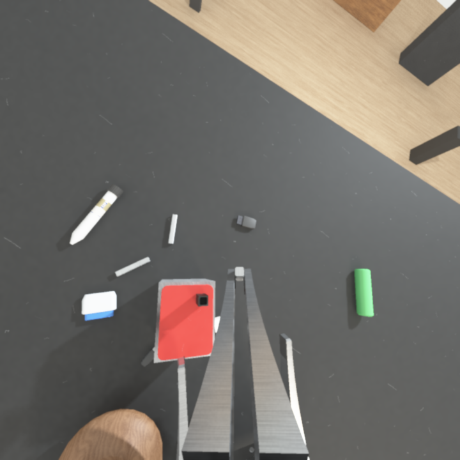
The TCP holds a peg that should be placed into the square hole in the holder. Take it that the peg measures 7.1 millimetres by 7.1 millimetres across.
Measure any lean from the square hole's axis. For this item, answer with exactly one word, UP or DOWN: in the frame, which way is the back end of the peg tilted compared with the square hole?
UP
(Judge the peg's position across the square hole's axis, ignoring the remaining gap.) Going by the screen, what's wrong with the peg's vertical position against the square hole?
It's high
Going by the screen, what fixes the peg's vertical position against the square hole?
Bring it lower
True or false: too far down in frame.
False
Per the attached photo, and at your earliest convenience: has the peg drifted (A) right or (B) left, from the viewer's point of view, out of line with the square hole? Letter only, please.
A
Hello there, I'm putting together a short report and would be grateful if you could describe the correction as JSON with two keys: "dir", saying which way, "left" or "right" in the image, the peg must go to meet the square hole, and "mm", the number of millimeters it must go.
{"dir": "left", "mm": 35.3}
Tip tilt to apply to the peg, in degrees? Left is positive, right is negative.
+19°
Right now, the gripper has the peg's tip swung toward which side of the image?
Right
